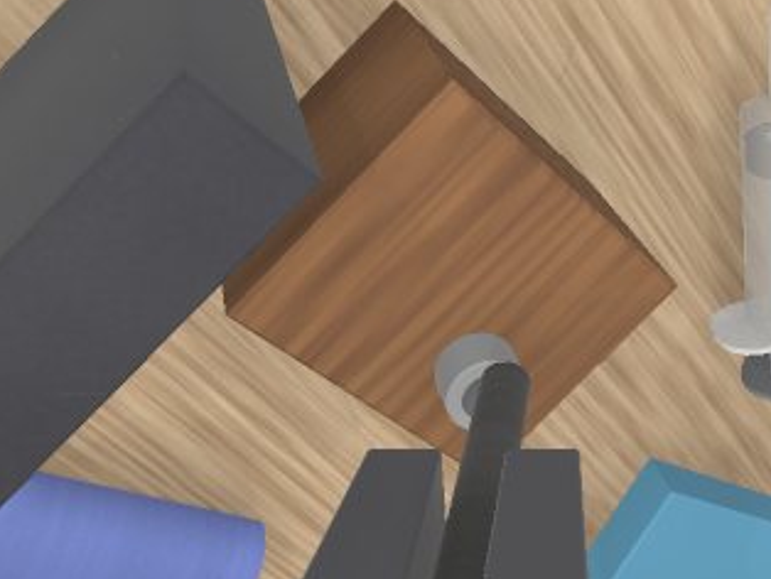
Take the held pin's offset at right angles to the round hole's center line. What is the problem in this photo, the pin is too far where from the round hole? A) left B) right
B
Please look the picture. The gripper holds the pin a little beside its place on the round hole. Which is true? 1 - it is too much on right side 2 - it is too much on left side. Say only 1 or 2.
1
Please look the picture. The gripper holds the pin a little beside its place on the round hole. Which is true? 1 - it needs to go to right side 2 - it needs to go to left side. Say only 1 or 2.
2
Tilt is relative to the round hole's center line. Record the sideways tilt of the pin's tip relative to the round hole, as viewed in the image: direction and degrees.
Right, 18°
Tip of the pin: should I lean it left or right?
Left.
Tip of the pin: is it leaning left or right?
Right.
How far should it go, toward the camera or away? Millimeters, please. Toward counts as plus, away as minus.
-7.5 mm
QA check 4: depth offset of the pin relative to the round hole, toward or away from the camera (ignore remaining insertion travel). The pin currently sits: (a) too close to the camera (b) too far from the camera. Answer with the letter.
a
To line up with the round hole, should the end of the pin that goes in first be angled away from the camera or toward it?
toward
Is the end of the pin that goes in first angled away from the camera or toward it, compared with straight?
away
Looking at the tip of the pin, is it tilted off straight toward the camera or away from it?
Away
